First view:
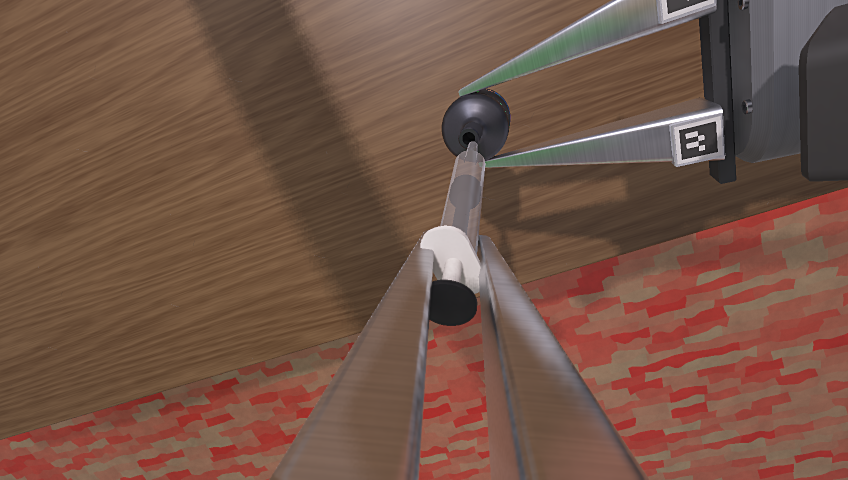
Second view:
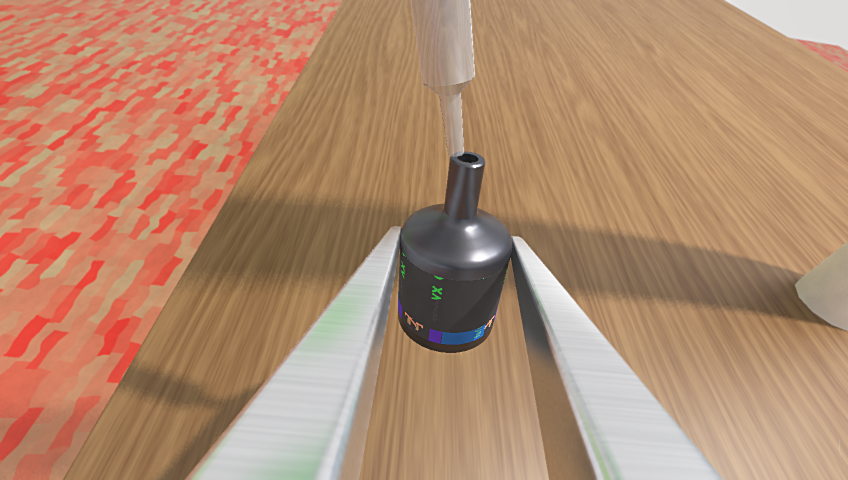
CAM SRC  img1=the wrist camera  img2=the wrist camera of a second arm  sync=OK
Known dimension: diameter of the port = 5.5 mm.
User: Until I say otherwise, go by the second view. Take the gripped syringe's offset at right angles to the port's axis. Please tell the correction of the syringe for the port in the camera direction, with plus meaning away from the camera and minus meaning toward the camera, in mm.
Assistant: +1.4 mm
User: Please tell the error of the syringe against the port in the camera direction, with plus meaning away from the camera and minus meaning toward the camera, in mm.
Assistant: -1.4 mm
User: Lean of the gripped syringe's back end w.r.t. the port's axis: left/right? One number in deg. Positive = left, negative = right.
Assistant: +12
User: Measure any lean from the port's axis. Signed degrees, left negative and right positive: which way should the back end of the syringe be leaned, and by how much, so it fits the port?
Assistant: +12°
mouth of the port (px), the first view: (468, 138)
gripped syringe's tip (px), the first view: (472, 145)
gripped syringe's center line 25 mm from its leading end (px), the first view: (468, 173)
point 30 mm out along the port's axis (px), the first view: (458, 154)
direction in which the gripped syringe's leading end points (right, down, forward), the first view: [0.16, -0.60, 0.78]
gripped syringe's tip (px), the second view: (455, 153)
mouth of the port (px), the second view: (467, 158)
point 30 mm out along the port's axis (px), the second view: (487, 22)
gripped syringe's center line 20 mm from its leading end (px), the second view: (447, 66)
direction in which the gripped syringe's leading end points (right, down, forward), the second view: [0.14, 0.82, 0.56]
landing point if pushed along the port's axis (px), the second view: (455, 158)
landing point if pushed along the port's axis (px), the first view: (473, 145)
